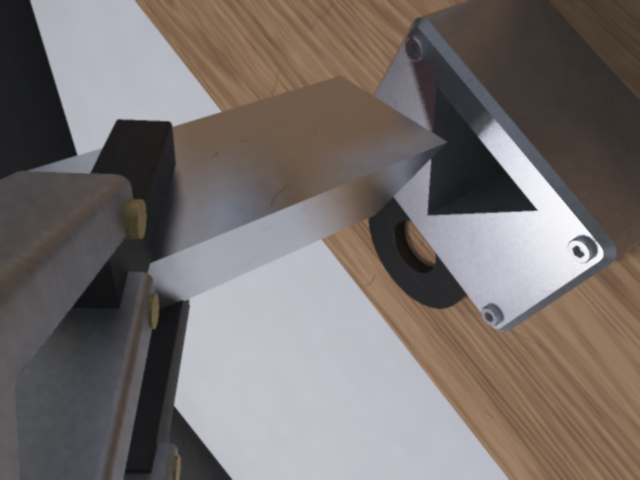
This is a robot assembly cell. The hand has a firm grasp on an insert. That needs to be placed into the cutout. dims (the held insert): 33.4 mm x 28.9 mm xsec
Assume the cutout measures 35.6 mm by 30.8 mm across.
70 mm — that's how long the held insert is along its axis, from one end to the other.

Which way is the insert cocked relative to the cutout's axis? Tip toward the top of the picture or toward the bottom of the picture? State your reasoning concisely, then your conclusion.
Tip at [385, 145]
50 mm back along its center line: [182, 224]
If it were straight, that would be at [186, 237]
The difference has a component of 13.6 px toward the top of the picture
At about 5.45 px/mm, that's 13.6 / 5.45 = 2.5 mm
Its tail end leans asin(2.5 / 50) = 3° that way, so its tip points toward the bottom of the picture
Answer: down

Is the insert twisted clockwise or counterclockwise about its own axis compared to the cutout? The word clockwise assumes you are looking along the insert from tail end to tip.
counterclockwise

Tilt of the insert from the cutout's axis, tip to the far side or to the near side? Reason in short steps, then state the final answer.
If it were straight, the insert would be seen about 53° from end-on
It's seen about 52° from end-on
Its tail end leans 53 - 52 = 1° to the near side, so its tip points to the far side
Answer: far side

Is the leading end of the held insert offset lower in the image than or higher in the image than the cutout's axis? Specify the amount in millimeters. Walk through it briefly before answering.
Tip at [385, 145], cutout at [464, 172]
Gap along the axis ≈ 14.9 mm
Pushed straight in, it lands at [432, 123]
Its miss has a component of 57.3 px toward the top of the picture
Scale that way ≈ 4.36 px/mm
Offset = 57.3 / 4.36 = 13.1 mm
Answer: 13.1 mm higher

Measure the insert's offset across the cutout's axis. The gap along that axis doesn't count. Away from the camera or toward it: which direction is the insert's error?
Away from the camera.

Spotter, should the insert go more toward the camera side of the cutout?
Yes

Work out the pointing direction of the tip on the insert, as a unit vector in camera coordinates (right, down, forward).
[0.79, -0.36, 0.50]
